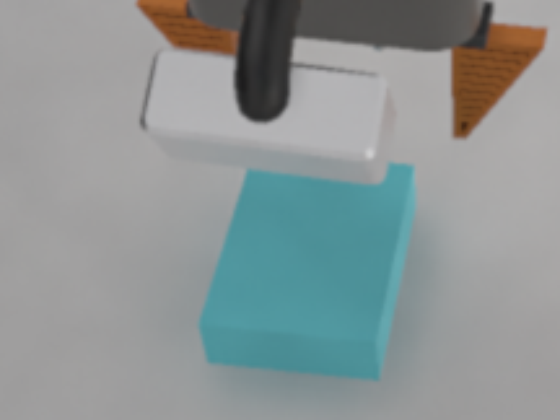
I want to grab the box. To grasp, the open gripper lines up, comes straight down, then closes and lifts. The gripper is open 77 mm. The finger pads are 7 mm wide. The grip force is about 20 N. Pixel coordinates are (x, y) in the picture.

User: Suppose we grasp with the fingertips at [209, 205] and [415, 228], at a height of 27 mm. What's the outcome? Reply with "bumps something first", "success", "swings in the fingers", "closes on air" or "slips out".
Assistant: closes on air
